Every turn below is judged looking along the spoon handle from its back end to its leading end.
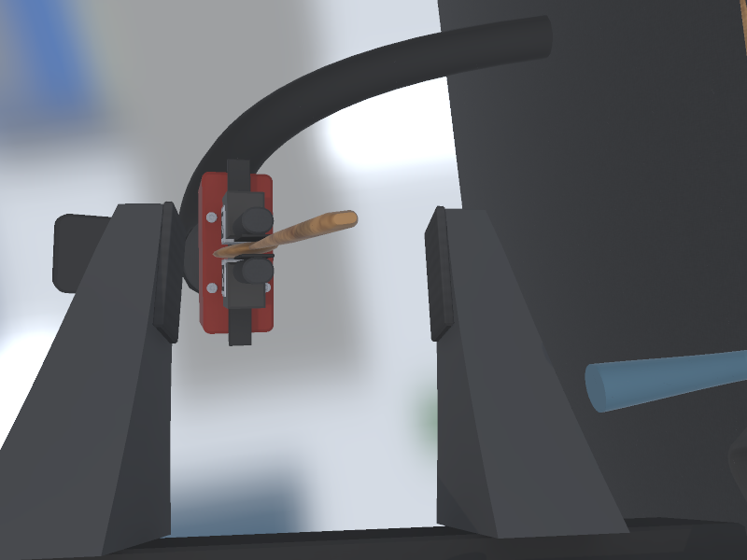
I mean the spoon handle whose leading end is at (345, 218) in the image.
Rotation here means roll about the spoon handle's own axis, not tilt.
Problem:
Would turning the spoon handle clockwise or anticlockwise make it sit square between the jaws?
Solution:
anticlockwise
